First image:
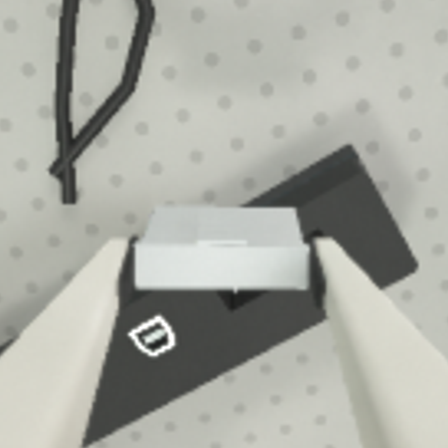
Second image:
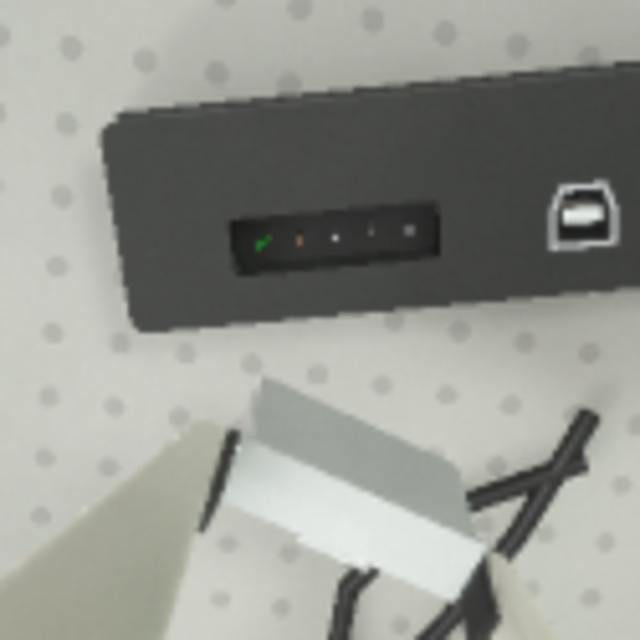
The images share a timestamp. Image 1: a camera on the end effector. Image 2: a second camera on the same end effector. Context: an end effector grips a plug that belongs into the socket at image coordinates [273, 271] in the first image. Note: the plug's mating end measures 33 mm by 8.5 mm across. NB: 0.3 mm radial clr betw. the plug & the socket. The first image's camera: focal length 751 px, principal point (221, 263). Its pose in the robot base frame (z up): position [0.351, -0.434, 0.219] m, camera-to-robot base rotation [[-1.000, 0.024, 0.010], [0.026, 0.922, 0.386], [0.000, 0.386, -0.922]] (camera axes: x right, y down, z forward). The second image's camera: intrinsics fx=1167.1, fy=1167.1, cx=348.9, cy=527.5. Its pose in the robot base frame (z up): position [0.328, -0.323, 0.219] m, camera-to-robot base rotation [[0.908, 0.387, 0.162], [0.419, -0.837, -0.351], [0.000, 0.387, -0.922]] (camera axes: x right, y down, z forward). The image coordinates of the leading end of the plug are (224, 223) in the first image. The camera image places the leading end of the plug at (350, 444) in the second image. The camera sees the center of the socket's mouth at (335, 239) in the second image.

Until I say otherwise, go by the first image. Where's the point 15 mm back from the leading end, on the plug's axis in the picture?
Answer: (222, 245)

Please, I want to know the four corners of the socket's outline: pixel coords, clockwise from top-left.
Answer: (213, 287), (319, 227), (335, 254), (230, 312)

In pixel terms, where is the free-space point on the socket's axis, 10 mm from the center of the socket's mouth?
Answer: (276, 286)

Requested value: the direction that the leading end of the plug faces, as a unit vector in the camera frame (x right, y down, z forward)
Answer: [0.02, -0.36, 0.93]

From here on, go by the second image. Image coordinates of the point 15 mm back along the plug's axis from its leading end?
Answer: (351, 483)

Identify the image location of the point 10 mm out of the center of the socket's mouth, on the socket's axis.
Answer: (334, 249)

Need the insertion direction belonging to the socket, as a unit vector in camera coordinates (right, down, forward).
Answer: [0.00, -0.39, 0.92]

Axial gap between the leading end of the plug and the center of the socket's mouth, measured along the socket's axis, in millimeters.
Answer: 24 mm

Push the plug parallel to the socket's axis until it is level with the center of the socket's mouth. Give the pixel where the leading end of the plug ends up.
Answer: (350, 398)

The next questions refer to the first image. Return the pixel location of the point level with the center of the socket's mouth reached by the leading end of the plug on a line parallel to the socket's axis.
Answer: (223, 192)

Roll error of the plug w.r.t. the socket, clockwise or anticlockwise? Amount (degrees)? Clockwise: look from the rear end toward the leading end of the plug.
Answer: 32° clockwise

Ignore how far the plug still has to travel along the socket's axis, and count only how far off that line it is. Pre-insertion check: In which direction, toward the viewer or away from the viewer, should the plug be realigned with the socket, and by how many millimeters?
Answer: Away from the viewer, 24 mm

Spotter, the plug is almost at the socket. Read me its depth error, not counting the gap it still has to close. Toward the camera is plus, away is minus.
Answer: +24 mm

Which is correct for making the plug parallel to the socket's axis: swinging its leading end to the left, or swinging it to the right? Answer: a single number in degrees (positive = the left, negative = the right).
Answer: +1
